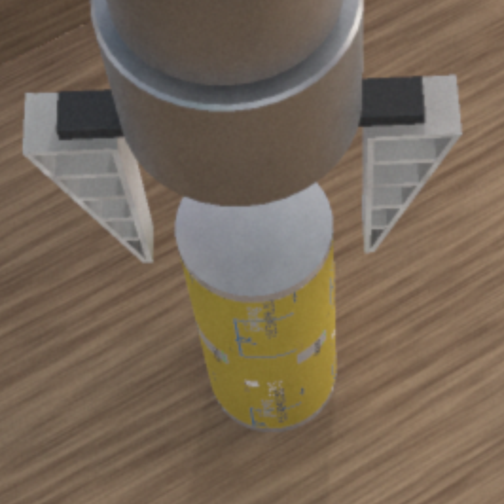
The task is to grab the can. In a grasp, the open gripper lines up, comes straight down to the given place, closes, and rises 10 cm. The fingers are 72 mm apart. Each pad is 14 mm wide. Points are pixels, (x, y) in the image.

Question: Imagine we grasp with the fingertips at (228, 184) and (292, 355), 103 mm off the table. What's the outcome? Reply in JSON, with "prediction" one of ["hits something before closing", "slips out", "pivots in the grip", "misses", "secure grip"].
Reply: {"prediction": "secure grip"}
